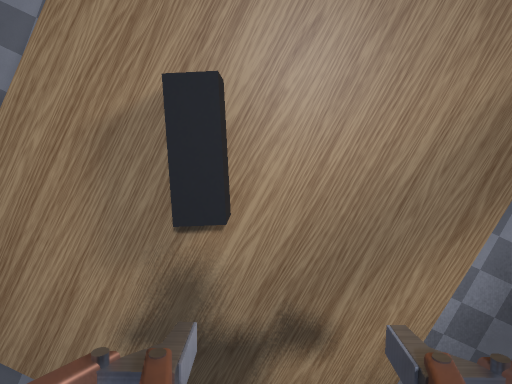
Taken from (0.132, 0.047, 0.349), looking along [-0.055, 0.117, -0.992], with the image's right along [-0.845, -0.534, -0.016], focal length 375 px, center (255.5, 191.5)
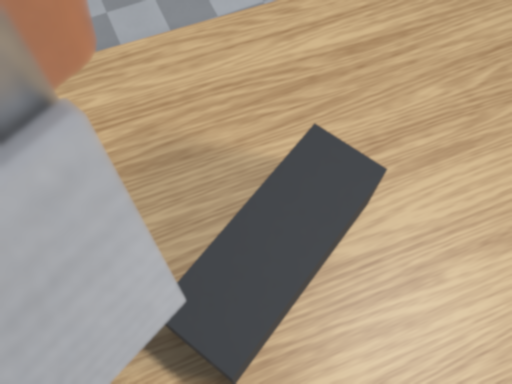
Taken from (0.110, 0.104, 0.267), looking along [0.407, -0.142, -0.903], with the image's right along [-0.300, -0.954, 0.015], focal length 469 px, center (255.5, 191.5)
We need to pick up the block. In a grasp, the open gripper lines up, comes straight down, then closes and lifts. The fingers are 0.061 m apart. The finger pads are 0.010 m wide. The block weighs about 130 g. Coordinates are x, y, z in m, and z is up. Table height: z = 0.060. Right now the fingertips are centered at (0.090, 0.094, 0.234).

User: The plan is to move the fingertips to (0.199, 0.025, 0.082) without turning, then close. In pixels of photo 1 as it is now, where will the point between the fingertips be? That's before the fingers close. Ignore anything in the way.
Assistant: (196, 64)

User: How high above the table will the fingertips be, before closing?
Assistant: 0.022 m

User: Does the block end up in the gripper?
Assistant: No

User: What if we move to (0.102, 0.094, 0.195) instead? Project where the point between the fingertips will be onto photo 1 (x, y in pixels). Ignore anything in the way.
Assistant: (261, 276)

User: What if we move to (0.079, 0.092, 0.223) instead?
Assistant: (319, 332)
